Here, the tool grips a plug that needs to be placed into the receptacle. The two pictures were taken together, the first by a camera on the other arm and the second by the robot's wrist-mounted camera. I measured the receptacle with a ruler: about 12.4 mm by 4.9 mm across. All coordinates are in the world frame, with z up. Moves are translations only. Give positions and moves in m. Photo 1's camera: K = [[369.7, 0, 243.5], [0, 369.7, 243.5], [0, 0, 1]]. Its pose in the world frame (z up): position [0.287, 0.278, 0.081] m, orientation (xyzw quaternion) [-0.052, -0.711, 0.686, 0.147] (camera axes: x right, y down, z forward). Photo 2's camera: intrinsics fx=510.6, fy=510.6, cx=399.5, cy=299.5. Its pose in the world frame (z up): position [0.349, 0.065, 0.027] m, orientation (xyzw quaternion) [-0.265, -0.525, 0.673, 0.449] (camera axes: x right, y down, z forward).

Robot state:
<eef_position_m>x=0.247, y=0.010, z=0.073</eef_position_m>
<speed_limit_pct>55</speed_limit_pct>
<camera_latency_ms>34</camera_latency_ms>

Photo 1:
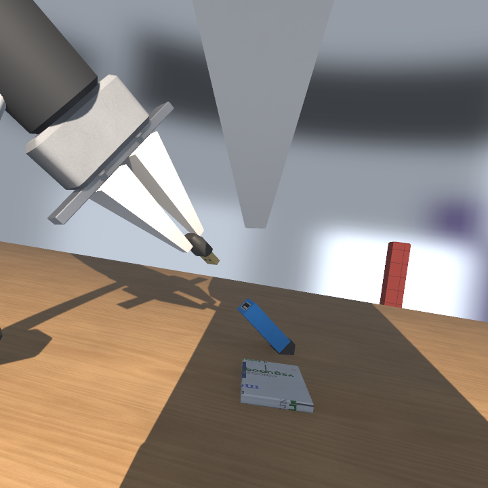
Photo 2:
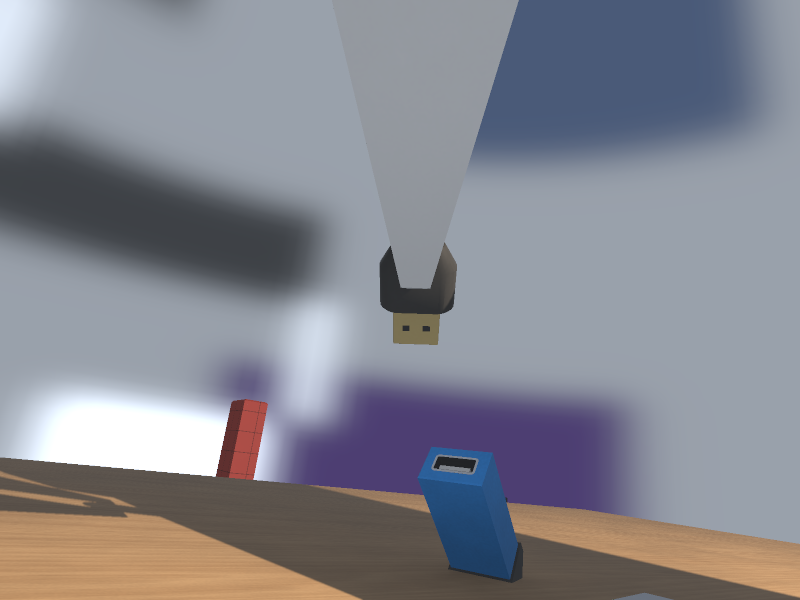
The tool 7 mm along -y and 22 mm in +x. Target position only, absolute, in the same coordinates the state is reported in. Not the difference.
x=0.269, y=0.003, z=0.073
